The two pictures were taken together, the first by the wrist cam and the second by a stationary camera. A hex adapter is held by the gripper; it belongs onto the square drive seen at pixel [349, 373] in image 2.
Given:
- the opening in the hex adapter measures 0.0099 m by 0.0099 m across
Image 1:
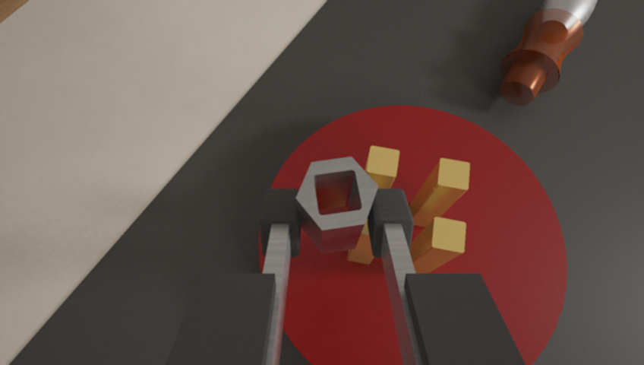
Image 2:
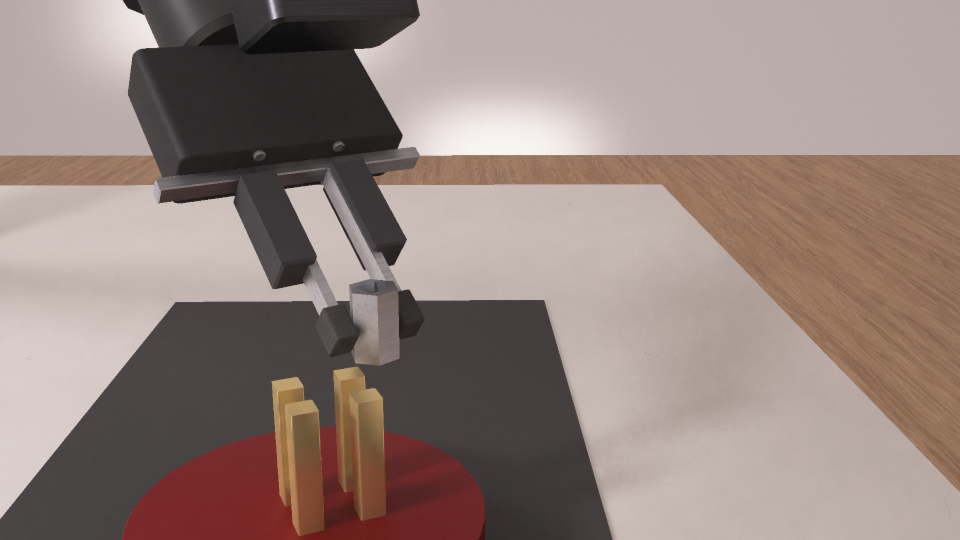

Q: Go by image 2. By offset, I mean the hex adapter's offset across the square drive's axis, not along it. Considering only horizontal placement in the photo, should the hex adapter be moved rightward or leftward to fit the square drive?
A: It should be moved leftward.

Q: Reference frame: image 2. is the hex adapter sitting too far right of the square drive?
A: yes

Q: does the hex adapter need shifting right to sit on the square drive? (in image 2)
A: no

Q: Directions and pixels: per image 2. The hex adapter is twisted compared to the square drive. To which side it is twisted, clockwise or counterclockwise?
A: Counterclockwise

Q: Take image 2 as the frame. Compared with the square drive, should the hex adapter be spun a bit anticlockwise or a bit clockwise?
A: clockwise

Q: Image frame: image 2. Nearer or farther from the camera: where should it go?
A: nearer

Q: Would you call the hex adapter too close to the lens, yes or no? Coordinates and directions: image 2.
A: No

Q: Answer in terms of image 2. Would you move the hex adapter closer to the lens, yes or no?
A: Yes
